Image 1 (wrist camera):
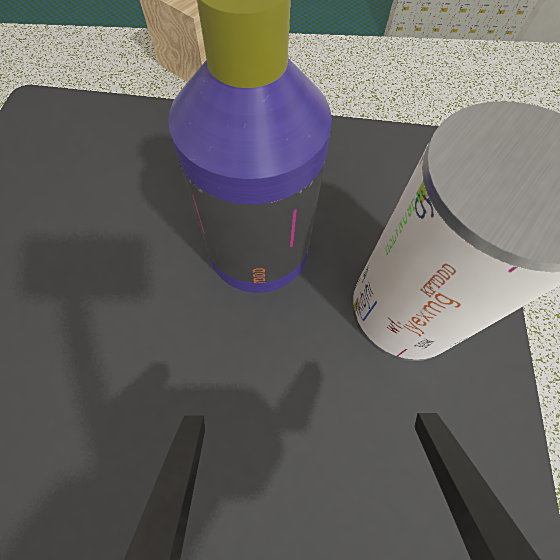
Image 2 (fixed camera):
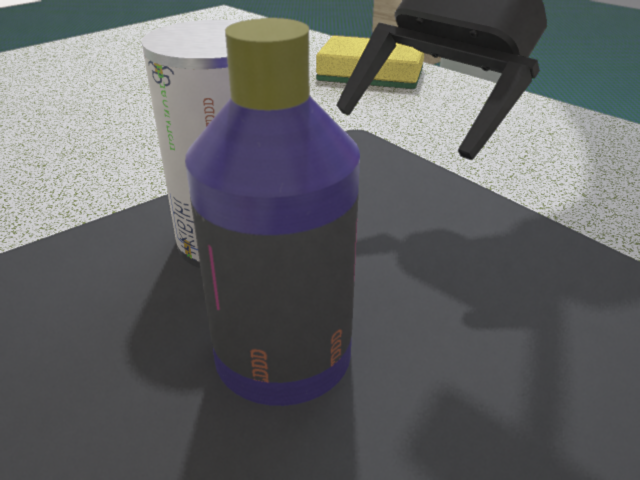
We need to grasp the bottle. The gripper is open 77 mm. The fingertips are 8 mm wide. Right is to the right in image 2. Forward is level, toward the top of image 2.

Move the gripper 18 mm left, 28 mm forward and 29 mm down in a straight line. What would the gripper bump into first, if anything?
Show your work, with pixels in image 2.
Path of the gripper's tip: (398, 132) to (361, 156)
Height above the table: 70 mm to 41 mm
Nothing is in the way.
Answer: Nothing
